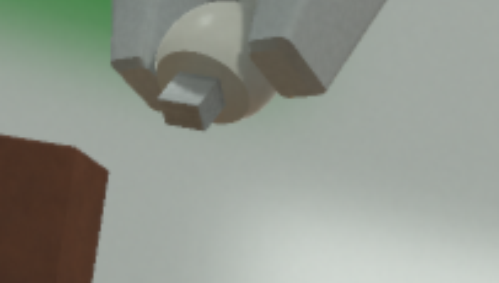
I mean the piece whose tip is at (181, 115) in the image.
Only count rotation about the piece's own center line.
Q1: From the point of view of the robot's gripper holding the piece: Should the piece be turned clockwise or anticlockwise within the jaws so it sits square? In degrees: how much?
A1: Clockwise, 15.6°

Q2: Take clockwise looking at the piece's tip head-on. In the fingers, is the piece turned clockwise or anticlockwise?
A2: Clockwise

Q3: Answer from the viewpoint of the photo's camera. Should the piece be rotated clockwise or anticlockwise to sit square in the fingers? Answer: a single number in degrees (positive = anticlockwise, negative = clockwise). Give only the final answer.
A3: 15.6

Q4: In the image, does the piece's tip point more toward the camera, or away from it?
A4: Toward
